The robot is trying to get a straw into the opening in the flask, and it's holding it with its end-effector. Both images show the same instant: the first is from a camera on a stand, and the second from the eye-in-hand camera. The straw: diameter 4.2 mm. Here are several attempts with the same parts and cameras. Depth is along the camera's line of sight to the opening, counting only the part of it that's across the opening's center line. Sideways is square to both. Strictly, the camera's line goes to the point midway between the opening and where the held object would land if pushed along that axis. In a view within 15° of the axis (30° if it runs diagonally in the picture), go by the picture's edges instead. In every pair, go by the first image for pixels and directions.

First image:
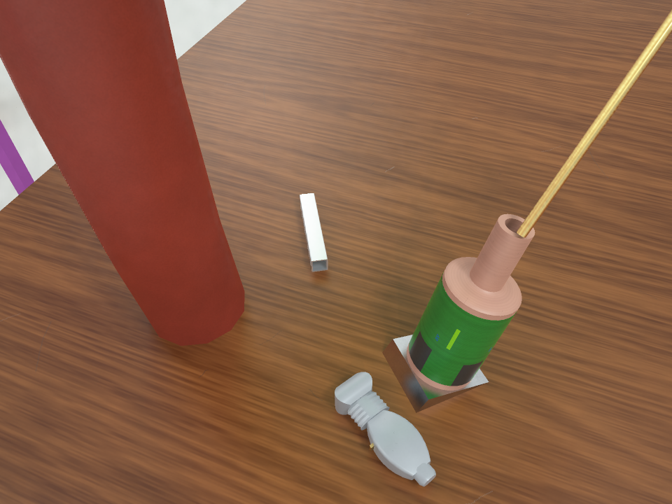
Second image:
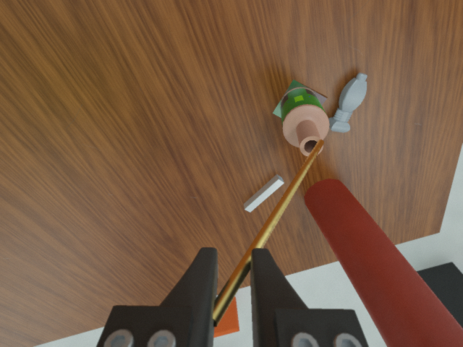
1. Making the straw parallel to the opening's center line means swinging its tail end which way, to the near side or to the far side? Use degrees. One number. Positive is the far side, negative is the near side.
-21
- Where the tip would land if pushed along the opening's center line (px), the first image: (519, 236)

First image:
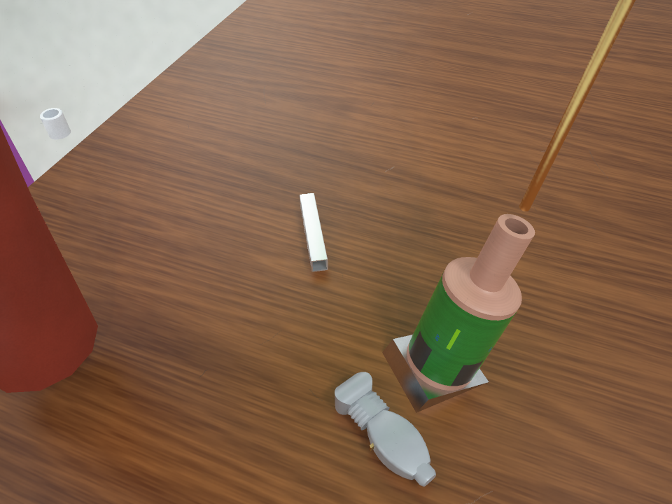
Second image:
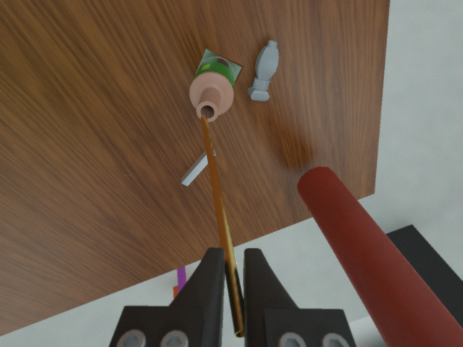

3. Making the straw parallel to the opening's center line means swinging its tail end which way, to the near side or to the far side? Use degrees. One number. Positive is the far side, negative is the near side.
10
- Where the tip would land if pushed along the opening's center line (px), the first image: (515, 223)

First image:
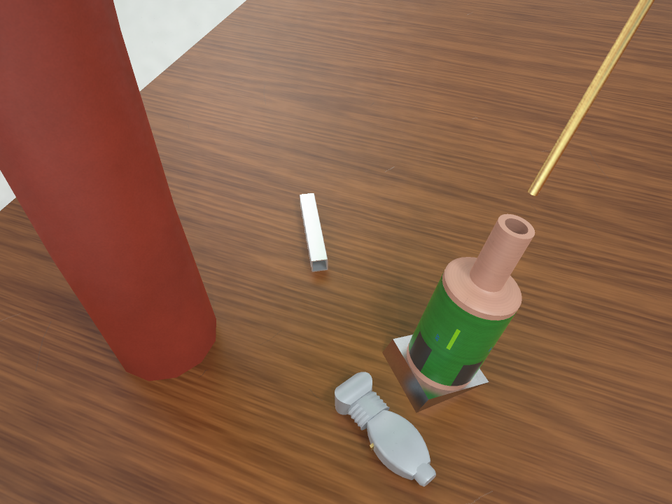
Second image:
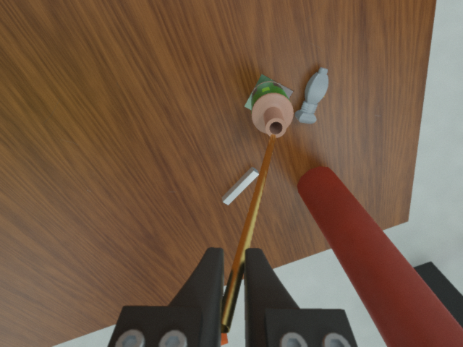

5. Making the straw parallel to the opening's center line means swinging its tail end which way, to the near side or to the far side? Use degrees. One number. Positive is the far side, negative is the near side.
-10
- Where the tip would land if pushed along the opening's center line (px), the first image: (516, 221)

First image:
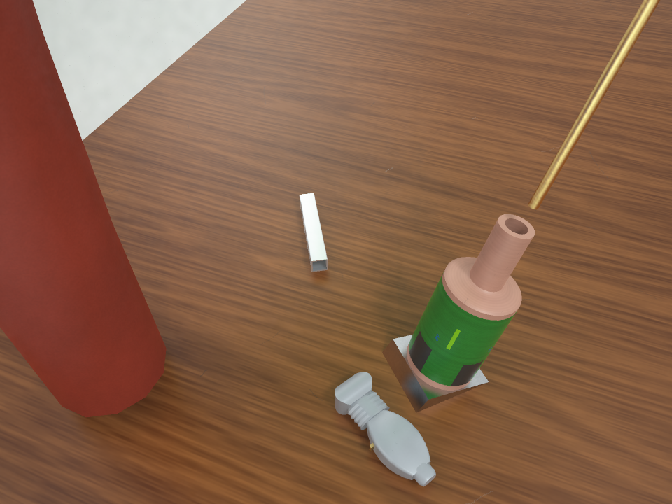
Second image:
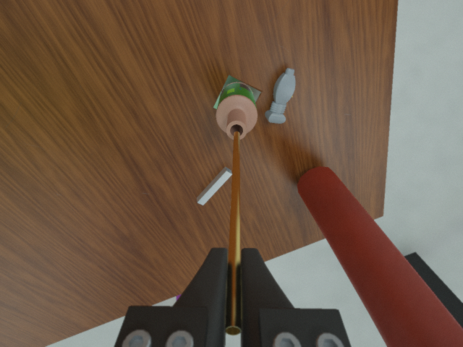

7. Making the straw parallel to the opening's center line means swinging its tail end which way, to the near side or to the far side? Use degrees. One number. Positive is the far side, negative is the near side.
0
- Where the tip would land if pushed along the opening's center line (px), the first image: (520, 228)

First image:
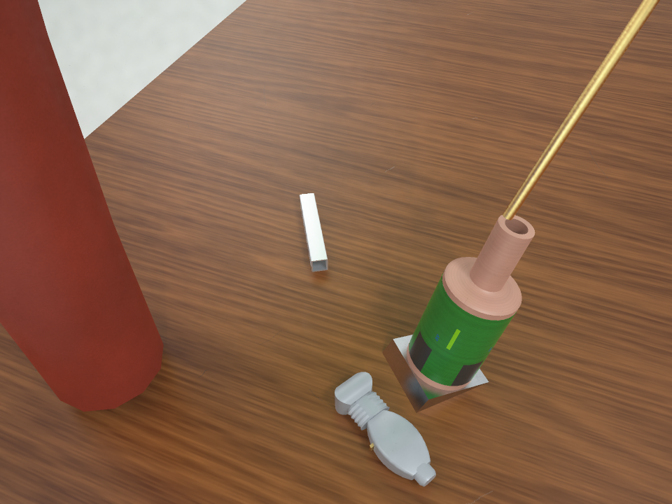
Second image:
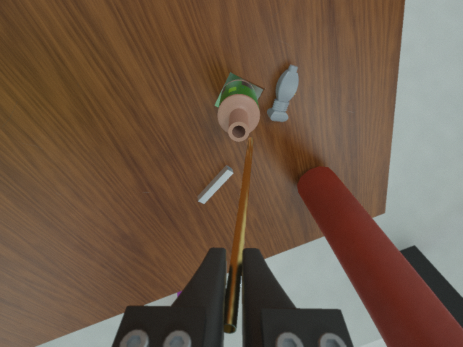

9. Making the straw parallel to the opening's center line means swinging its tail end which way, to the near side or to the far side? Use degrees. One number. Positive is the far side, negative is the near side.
-4
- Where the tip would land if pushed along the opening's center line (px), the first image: (500, 229)

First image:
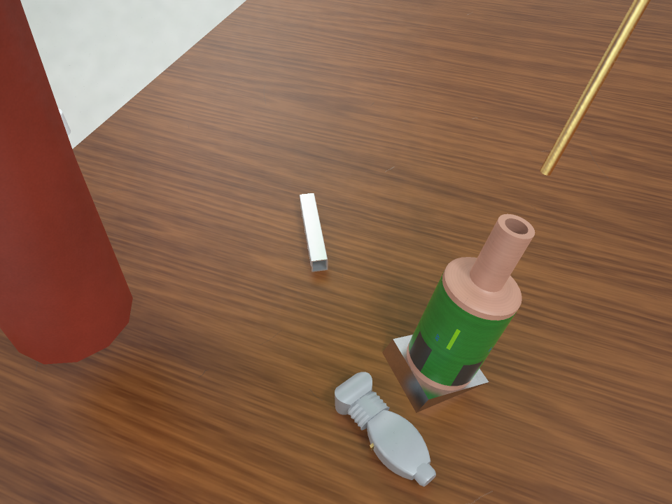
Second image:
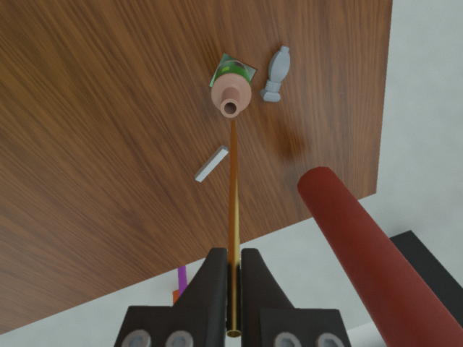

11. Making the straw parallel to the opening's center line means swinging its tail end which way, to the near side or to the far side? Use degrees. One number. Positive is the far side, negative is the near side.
1
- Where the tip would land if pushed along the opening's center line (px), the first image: (513, 229)
